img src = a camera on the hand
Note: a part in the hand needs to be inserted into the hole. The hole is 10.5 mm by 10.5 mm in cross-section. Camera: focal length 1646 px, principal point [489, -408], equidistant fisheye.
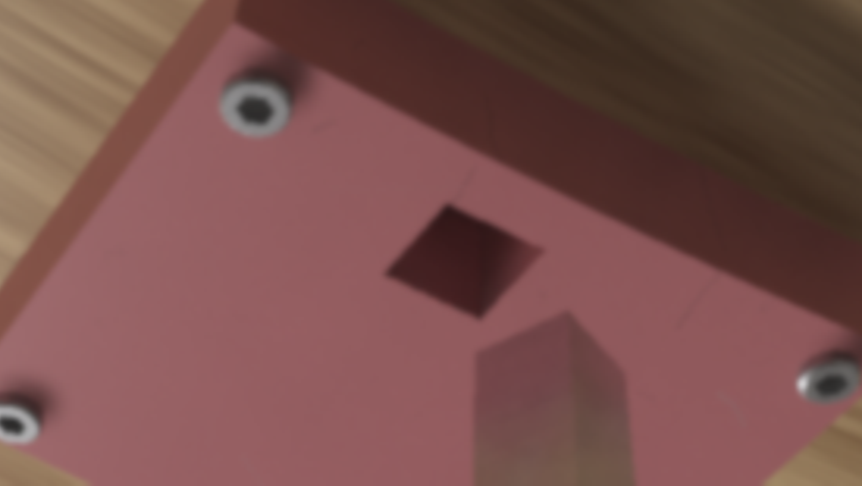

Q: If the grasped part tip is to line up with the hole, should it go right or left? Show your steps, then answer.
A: Tip at [550, 363], hole at [464, 263]
Gap along the axis ≈ 11.5 mm
Pushed straight in, it lands at [546, 273]
Its miss has a component of 81.0 px right
Scale that way ≈ 11.14 px/mm
Offset = 81.0 / 11.14 = 7.3 mm
=> left
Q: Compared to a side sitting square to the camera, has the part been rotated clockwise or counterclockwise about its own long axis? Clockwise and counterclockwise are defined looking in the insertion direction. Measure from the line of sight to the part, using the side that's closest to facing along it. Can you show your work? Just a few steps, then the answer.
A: Across its tip, its midline runs from [504, 383] to [596, 341]
Square to the camera, that would run from [495, 365] to [605, 360]
So it's rolled about 31° counterclockwise
=> counterclockwise
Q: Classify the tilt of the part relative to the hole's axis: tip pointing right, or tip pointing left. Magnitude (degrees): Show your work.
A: Tip at [550, 363]
10 mm back along its center line: [554, 448]
If it were straight, that would be at [554, 449]
The difference has a component of 0.5 px left
At about 12.52 px/mm, that's 0.5 / 12.52 = 0.0 mm
Its rear end leans asin(0.0 / 10) = 0° that way
=> 0°
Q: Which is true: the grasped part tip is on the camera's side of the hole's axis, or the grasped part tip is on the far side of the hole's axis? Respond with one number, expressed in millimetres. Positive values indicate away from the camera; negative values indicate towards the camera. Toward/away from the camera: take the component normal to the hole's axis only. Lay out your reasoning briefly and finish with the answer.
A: Tip at [550, 363], hole at [464, 263]
Gap along the axis ≈ 11.5 mm
Pushed straight in, it lands at [546, 273]
Its miss has a component of 11.8 px away from the camera
Scale that way ≈ 7.96 px/mm
Offset = 11.8 / 7.96 = 1.5 mm
=> 1.5
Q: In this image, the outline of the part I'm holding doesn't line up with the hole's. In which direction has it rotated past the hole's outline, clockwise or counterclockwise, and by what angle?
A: Clockwise, 23°.
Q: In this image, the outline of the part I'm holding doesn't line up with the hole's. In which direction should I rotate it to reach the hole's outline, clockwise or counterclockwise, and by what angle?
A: Counterclockwise, 23°.
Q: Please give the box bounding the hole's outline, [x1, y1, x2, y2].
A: [383, 202, 546, 319]
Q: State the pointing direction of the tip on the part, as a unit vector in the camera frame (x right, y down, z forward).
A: [0.00, -0.31, 0.95]
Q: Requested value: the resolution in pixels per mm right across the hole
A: 11.2
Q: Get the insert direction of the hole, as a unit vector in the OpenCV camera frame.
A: [0.00, -0.33, 0.94]
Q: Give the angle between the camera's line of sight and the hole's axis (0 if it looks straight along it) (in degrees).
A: 43°
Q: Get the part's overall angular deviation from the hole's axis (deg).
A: 1°
